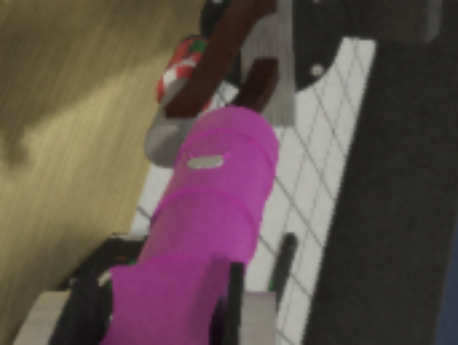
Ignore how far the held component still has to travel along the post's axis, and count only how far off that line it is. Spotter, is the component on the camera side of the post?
Yes
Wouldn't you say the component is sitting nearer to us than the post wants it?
Yes
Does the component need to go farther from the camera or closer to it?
Farther from the camera, by 7 mm.
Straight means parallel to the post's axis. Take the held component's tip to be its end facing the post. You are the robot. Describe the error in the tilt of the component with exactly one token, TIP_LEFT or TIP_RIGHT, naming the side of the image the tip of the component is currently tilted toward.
TIP_RIGHT
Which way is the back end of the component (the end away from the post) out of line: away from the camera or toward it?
Away from the camera
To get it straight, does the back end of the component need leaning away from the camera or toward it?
Toward the camera
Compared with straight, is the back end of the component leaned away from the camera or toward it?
Away from the camera
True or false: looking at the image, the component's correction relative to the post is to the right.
False
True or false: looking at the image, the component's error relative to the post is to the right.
True
